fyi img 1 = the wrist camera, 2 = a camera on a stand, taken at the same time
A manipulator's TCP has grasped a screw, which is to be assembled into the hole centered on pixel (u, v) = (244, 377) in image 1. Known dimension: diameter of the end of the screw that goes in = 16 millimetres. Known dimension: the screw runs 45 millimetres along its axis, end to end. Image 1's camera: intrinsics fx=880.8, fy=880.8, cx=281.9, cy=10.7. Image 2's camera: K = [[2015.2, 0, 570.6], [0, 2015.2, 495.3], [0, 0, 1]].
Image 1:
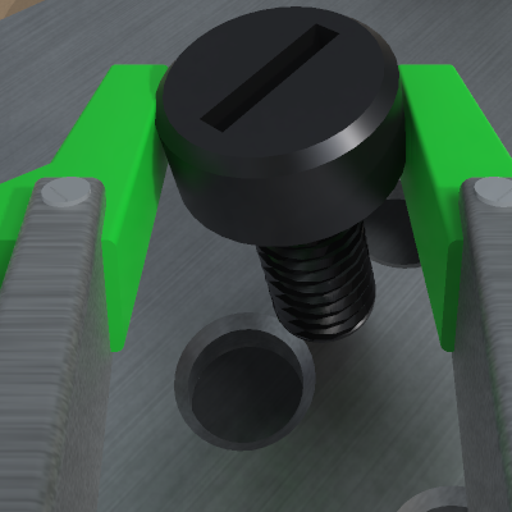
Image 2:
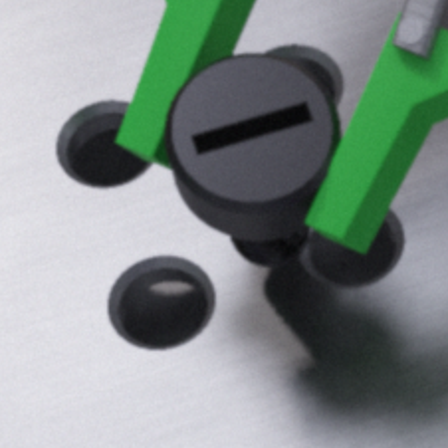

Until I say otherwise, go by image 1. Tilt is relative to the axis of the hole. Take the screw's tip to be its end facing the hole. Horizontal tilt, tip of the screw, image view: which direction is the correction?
Left
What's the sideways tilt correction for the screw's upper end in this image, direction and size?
Right, 7°
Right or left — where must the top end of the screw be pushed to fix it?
It must be pushed to the right.
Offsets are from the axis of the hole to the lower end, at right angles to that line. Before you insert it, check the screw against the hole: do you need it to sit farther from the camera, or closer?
Closer
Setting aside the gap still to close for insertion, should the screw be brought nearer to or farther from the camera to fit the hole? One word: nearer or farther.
nearer
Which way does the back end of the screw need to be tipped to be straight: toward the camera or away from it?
The back end needs to be tipped toward the camera.
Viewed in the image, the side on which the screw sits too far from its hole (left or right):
Right
